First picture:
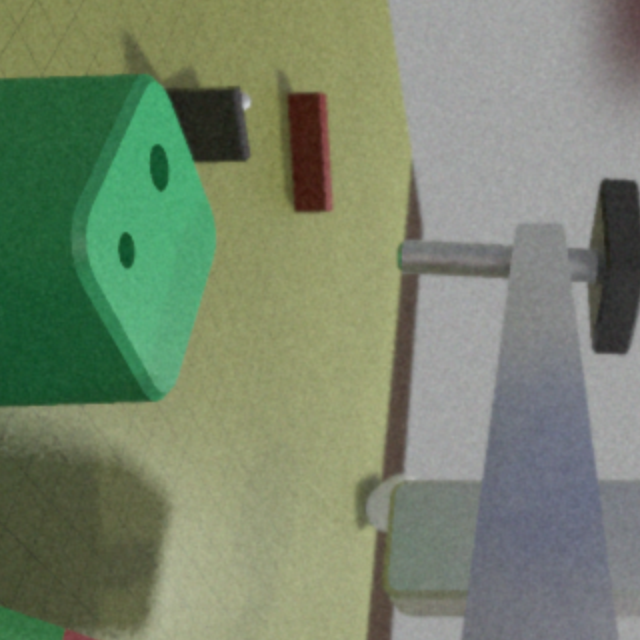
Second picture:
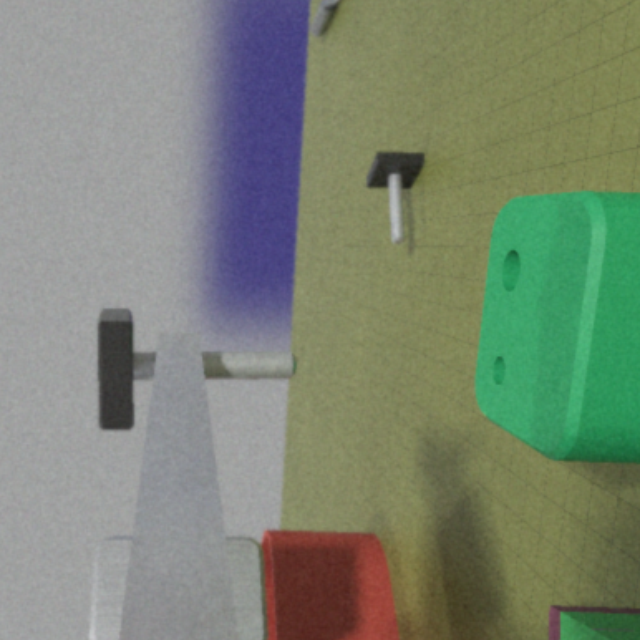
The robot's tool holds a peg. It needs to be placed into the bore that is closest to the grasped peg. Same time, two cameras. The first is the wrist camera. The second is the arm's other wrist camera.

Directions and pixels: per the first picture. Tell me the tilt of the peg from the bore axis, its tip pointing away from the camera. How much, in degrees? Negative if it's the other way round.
-2.9
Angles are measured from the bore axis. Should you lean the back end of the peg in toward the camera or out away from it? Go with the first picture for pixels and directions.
toward
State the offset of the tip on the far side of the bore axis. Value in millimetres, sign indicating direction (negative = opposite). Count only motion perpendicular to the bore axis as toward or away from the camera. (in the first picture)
2
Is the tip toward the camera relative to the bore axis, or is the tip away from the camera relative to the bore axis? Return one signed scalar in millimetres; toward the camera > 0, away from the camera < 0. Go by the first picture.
-2
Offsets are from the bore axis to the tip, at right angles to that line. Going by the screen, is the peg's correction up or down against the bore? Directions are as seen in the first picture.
The correction is up on the screen.
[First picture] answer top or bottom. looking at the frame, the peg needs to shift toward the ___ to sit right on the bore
top
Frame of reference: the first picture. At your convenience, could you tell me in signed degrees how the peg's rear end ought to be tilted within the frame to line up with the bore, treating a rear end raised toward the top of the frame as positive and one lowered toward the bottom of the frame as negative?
+4.7°
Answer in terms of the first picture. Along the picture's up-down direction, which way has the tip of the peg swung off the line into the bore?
Upward
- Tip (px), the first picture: (397, 256)
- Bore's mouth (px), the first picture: (126, 250)
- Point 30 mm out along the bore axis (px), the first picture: (383, 242)
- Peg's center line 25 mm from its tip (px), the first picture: (605, 266)
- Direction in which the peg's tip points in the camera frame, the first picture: [-1.00, -0.05, -0.06]
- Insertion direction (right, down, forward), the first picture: [-1.00, 0.03, -0.01]
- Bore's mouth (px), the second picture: (499, 370)
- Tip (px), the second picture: (294, 365)
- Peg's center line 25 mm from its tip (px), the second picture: (124, 366)
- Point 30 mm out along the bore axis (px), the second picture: (300, 364)
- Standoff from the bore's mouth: 31 mm
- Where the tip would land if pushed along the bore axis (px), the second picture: (506, 372)
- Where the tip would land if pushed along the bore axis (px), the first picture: (135, 265)
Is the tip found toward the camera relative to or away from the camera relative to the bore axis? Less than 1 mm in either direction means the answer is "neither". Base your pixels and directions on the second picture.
Toward
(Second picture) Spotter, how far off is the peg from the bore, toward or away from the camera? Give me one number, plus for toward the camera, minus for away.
+3 mm
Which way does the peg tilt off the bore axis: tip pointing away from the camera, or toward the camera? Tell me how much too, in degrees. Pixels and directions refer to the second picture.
Away, 5.1°
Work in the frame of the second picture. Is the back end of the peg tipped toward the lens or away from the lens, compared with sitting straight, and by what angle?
Toward the lens, 5.1°
